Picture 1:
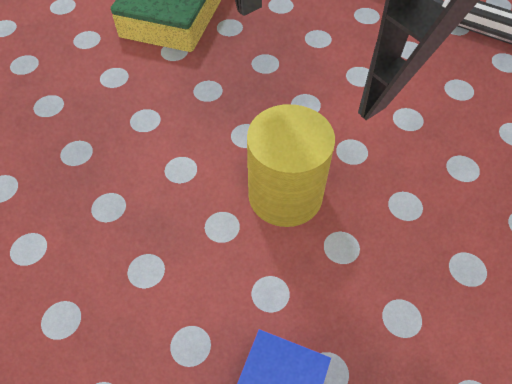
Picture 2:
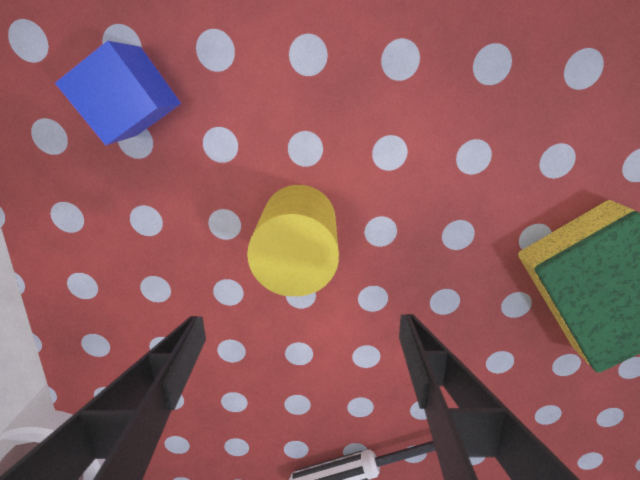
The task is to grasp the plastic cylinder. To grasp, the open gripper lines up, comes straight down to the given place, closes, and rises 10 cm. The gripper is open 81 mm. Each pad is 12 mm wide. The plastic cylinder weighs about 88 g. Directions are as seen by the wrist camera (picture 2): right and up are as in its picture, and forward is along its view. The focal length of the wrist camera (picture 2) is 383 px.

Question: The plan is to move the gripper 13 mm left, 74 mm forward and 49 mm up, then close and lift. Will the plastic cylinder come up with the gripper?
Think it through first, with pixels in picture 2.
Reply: Open fingertips: [219, 218] and [352, 217]
Their height above the table: 15 mm
Way in: clear.
The fingers overlap it by 42 mm from their tips.
Width at the pads: 46 mm
Once gripped, the pads press on it head-on.
Weight: about 88 g
Center of mass: [296, 236], 7 mm horizontally from the middle of where it's gripped
The pads can hold that.
Answer: Yes.

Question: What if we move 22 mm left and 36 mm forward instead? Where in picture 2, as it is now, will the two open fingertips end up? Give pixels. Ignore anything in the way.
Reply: [182, 311] and [341, 309]

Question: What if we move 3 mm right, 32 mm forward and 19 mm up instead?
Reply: [229, 274] and [392, 272]

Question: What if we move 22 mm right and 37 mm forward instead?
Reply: [269, 311] and [427, 309]

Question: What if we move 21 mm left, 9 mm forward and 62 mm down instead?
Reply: [163, 464] and [347, 464]

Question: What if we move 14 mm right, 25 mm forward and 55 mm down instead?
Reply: [250, 429] and [418, 428]
